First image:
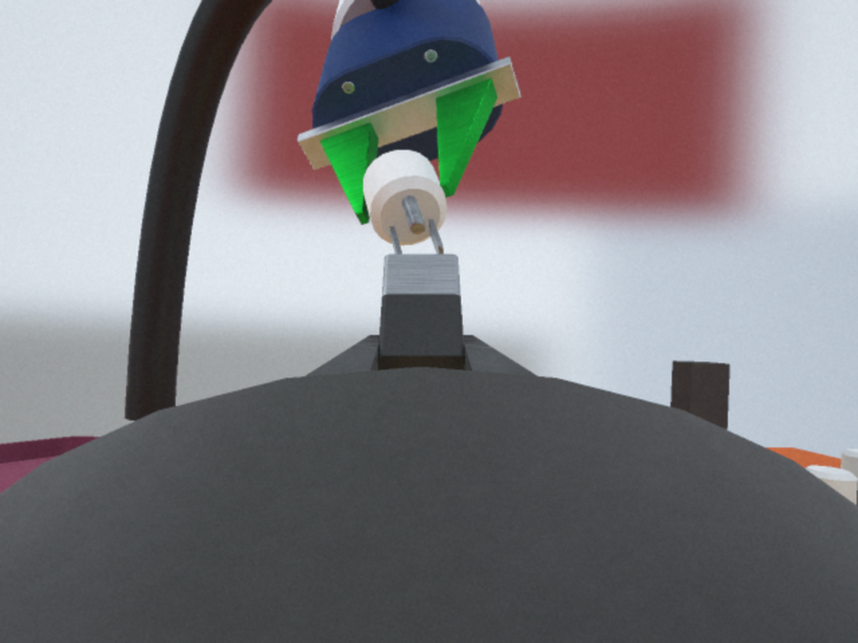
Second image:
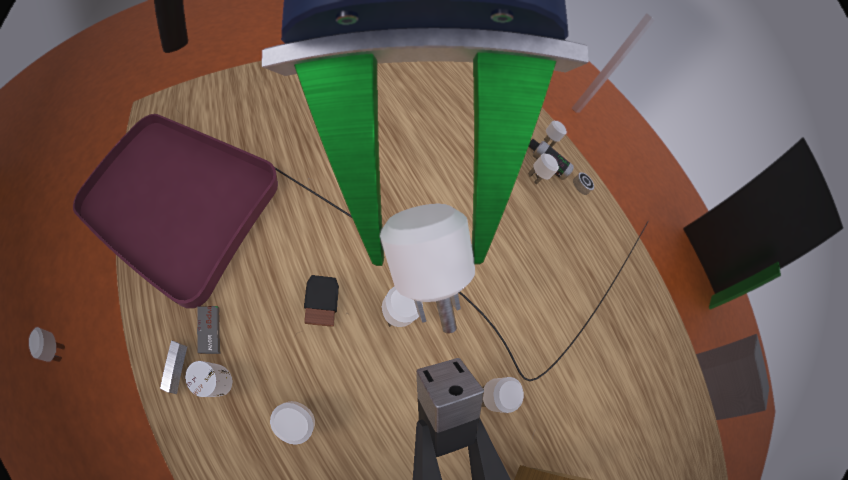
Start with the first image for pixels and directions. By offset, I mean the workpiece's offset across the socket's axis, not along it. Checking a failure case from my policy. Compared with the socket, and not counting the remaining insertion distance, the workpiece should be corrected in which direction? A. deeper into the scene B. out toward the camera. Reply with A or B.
B

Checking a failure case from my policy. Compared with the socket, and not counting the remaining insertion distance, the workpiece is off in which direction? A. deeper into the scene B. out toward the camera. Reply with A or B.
A

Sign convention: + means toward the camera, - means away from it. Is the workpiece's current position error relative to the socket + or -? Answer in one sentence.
The error is -.

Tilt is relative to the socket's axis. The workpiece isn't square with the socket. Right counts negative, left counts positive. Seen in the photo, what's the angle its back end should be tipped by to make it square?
-12°

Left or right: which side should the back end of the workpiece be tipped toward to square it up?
Right

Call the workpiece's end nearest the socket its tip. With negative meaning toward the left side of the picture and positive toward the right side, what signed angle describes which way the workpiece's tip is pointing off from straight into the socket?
+12°
